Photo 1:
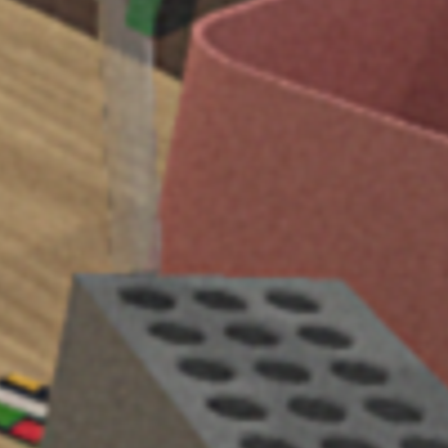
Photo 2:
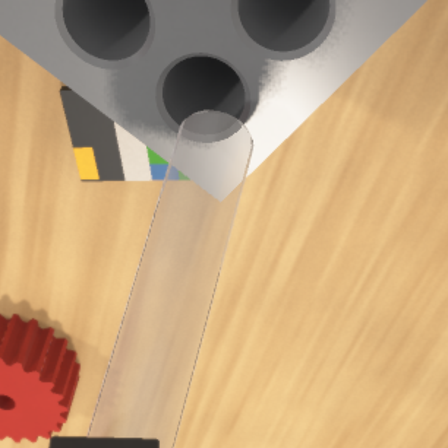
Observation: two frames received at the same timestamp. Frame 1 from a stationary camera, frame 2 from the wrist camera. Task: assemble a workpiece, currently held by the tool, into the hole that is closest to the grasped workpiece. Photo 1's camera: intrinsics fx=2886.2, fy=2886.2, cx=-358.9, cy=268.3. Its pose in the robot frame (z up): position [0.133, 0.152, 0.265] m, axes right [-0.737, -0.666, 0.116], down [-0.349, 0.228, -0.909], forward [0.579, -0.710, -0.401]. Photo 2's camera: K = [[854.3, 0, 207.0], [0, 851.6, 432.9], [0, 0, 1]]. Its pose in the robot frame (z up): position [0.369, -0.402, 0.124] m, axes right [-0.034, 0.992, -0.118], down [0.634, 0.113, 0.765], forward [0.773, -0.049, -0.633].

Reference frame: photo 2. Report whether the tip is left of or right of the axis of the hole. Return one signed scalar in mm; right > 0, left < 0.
3.5
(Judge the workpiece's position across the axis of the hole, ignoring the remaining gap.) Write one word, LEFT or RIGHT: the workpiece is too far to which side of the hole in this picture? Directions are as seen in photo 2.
RIGHT
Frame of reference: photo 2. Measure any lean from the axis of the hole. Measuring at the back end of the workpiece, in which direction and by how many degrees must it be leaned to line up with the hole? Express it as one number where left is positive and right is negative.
-3°
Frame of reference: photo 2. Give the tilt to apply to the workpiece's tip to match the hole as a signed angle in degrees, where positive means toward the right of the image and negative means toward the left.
-3°
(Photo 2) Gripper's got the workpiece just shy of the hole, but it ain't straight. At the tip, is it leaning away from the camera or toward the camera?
Toward
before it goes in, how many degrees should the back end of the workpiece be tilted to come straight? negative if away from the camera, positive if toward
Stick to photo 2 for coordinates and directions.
+21°
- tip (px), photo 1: (137, 273)
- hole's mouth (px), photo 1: (147, 296)
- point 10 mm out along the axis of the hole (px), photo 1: (155, 258)
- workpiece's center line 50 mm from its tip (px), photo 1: (126, 63)
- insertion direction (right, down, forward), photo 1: [-0.12, 0.91, 0.40]
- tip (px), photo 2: (217, 134)
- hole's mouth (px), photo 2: (202, 99)
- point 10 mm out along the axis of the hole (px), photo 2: (194, 133)
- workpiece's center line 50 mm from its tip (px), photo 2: (135, 424)
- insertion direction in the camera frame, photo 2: [0.12, -0.77, 0.63]
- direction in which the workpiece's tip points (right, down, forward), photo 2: [0.23, -0.92, 0.33]
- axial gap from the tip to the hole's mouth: 5.9 mm
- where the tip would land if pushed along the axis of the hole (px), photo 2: (221, 114)
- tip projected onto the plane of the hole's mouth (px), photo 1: (132, 296)
